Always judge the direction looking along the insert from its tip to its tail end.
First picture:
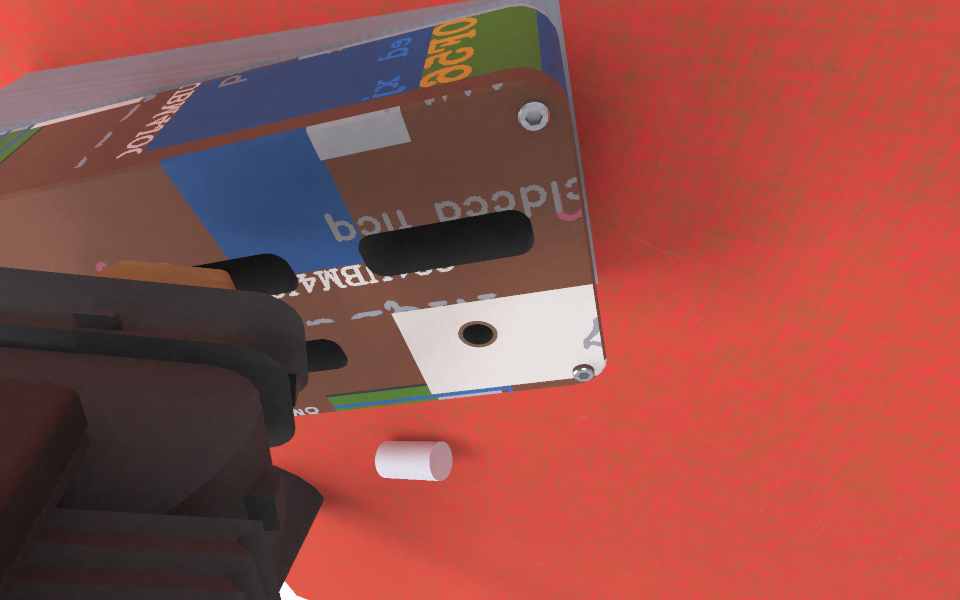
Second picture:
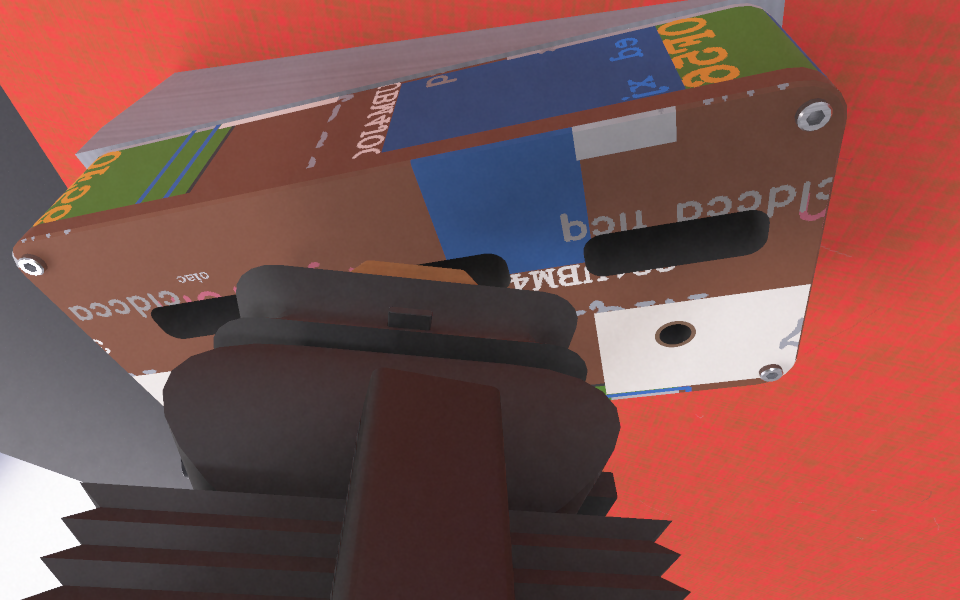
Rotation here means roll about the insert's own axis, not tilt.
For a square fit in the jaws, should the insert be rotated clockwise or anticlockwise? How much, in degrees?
Anticlockwise, 8°

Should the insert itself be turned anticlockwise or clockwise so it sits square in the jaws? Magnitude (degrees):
Anticlockwise, 8°
